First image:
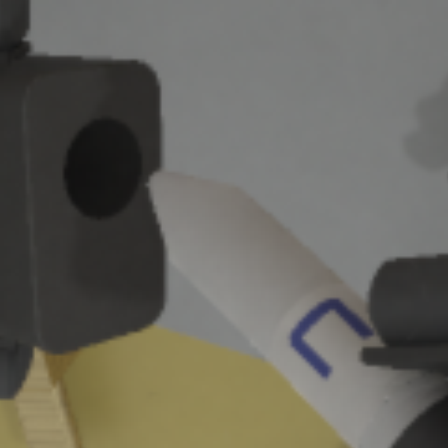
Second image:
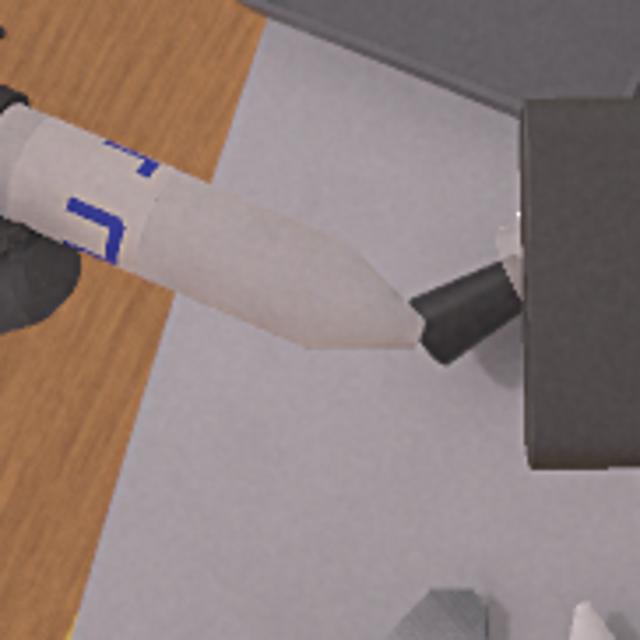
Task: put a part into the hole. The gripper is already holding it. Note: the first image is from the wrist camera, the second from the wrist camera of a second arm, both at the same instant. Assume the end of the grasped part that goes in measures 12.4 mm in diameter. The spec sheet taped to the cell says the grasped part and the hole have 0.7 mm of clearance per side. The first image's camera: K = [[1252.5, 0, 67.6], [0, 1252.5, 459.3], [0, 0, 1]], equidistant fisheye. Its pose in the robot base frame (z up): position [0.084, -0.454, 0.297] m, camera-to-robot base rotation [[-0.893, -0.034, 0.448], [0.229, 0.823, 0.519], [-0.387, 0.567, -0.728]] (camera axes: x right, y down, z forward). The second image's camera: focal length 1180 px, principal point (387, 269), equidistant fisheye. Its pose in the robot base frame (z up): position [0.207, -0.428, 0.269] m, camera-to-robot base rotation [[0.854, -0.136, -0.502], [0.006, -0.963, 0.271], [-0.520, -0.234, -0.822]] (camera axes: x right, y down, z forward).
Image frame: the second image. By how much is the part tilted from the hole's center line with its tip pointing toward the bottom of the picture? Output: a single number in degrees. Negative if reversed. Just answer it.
24

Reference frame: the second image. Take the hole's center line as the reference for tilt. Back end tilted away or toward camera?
toward

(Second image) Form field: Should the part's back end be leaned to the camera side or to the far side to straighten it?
The back end should be leaned 7° to the far side.

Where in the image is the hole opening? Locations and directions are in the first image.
(103, 168)

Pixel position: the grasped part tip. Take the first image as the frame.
(158, 180)

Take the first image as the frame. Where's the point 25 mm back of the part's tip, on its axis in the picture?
(279, 294)

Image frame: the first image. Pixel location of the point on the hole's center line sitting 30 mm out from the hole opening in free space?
(272, 198)

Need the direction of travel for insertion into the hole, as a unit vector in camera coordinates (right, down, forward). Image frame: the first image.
[-0.63, -0.28, 0.72]

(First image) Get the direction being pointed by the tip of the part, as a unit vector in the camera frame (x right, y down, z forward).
[-0.51, -0.65, 0.56]

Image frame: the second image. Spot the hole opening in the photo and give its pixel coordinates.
(525, 333)

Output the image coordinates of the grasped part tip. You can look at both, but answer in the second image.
(420, 334)

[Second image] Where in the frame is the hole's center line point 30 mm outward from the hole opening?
(255, 337)

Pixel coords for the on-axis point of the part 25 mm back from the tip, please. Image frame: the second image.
(210, 245)

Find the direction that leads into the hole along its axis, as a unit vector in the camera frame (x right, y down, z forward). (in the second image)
[1.00, -0.02, -0.09]

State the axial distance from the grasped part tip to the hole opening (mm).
12

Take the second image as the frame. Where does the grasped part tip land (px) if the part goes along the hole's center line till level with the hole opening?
(525, 333)

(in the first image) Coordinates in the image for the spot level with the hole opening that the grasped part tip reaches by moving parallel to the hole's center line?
(99, 170)
